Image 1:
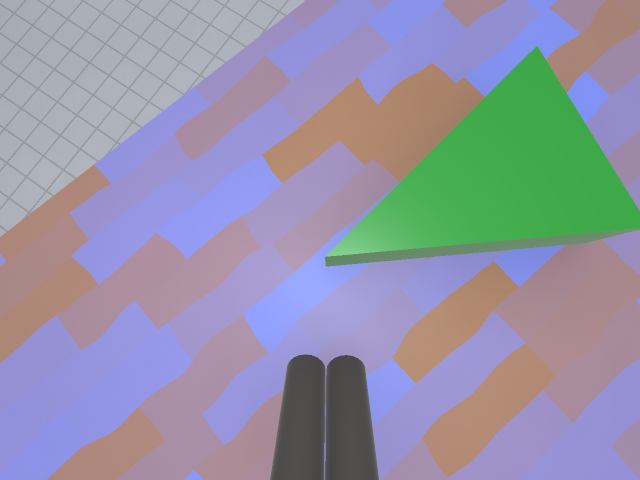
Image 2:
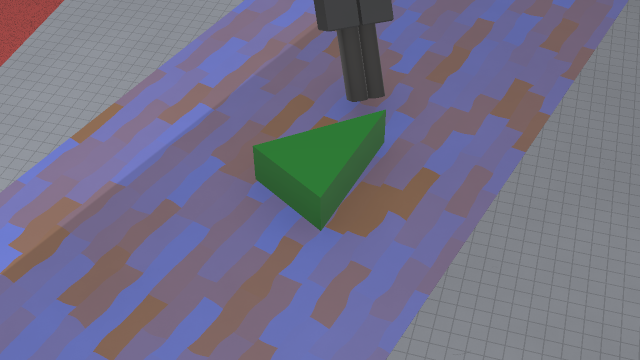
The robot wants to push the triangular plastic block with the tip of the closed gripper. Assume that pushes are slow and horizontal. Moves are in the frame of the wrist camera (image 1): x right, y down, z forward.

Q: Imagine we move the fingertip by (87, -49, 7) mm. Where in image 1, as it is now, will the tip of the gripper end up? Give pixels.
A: (584, 229)

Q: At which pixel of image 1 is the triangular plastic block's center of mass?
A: (485, 187)

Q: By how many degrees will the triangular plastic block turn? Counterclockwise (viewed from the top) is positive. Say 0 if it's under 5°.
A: 15

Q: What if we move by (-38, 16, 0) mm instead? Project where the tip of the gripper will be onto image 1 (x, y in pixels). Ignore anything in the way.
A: (205, 436)

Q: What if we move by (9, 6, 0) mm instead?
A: (353, 403)

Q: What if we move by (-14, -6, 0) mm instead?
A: (283, 364)
